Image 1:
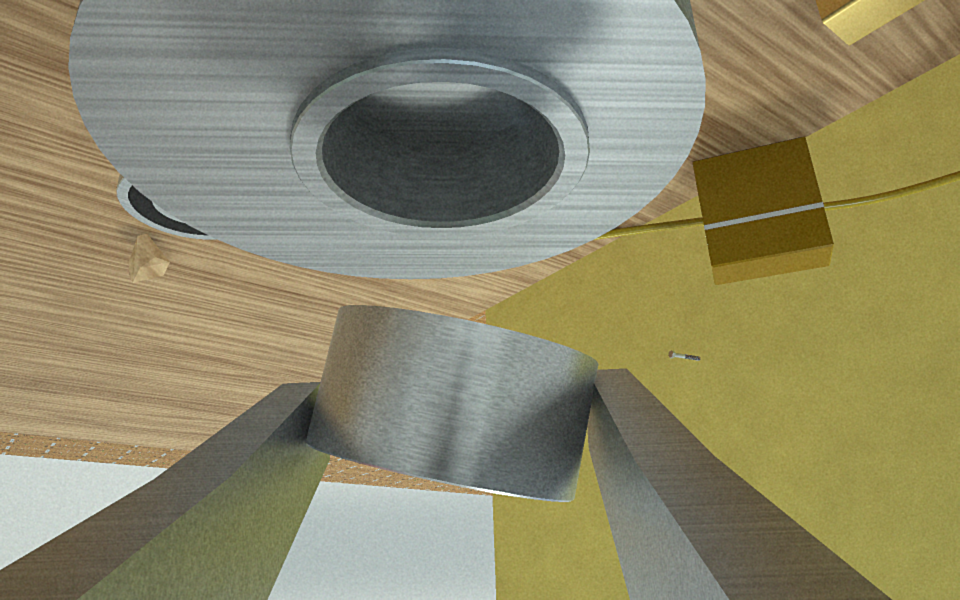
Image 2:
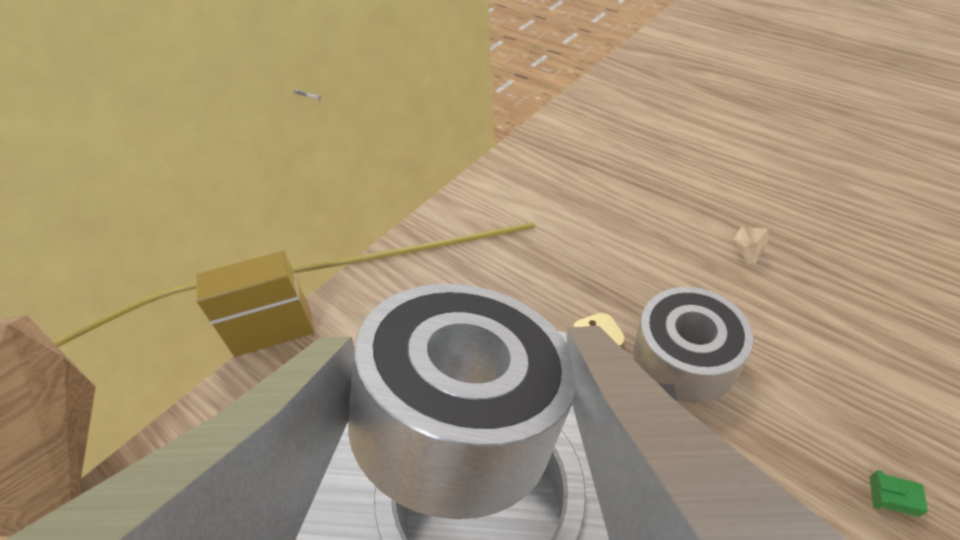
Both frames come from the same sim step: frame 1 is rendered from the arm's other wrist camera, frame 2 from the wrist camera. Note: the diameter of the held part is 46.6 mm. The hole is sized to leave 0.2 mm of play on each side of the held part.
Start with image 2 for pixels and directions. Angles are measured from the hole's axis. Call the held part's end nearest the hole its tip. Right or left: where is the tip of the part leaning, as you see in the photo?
left

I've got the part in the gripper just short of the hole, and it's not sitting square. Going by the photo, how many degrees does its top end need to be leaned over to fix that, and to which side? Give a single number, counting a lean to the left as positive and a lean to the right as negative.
16°

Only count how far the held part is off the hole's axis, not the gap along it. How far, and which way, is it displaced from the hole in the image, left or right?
4.3 mm left

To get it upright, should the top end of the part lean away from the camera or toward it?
toward

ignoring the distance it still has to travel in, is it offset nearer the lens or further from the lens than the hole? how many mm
further from the lens, 0.8 mm
